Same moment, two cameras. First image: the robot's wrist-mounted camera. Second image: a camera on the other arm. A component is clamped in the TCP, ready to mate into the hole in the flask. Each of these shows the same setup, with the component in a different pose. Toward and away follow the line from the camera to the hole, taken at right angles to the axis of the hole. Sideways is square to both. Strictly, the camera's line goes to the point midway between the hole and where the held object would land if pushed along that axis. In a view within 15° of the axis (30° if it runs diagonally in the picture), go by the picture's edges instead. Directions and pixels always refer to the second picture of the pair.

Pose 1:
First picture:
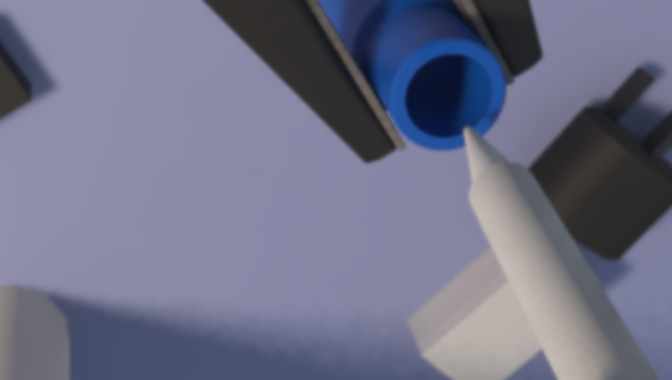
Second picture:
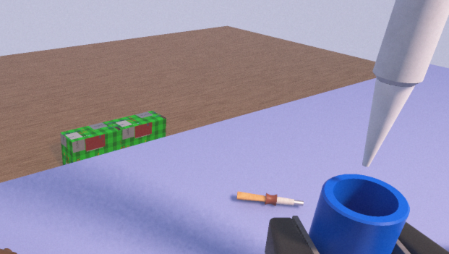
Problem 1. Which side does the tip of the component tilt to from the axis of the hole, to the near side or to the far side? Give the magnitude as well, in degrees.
5° to the near side
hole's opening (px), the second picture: (365, 196)
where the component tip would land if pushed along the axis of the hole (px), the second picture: (358, 184)
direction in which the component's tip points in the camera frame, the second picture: [-0.05, 0.85, 0.52]

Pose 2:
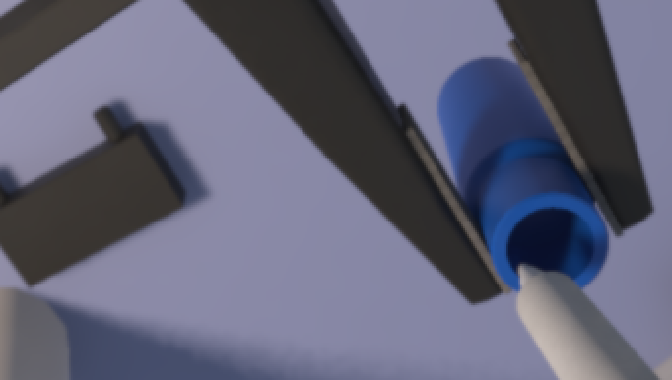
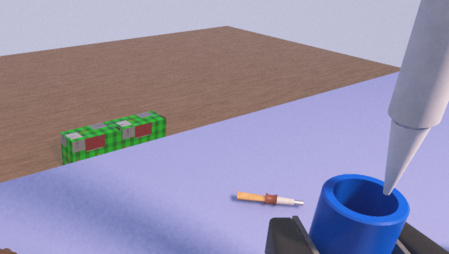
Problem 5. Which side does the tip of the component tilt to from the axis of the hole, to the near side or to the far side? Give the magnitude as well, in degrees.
7° to the far side
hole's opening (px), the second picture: (365, 196)
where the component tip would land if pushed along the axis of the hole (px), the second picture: (386, 193)
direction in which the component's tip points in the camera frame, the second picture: [0.10, 0.76, 0.64]

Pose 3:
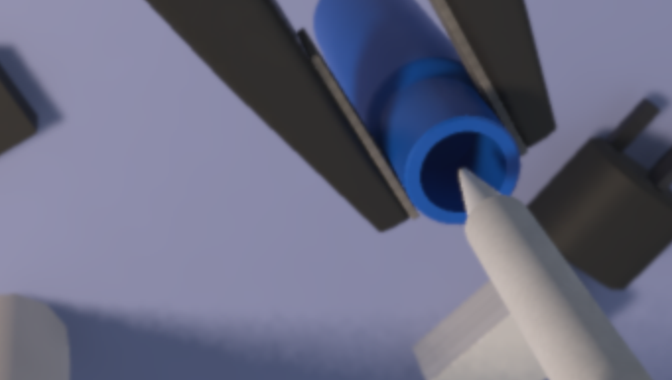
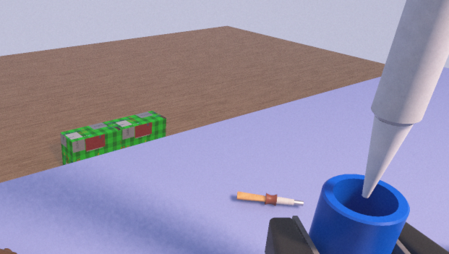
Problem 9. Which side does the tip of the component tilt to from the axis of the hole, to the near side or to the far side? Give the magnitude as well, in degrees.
0°
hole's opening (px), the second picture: (365, 196)
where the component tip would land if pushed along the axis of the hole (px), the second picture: (365, 196)
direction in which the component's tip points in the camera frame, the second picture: [0.00, 0.81, 0.58]

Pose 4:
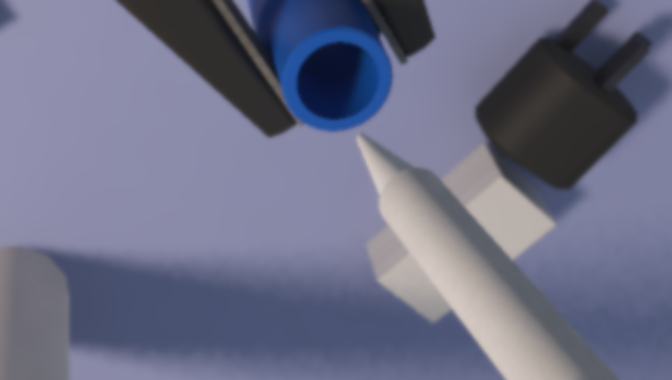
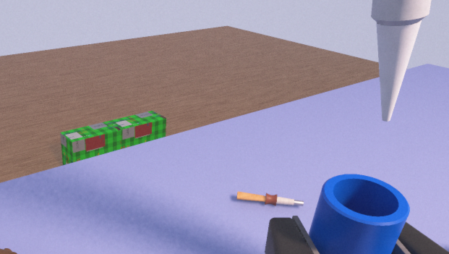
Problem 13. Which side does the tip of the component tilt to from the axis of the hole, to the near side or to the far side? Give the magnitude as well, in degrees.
0°
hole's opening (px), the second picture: (365, 196)
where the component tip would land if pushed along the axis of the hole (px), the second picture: (360, 189)
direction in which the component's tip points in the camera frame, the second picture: [0.15, 0.86, 0.49]
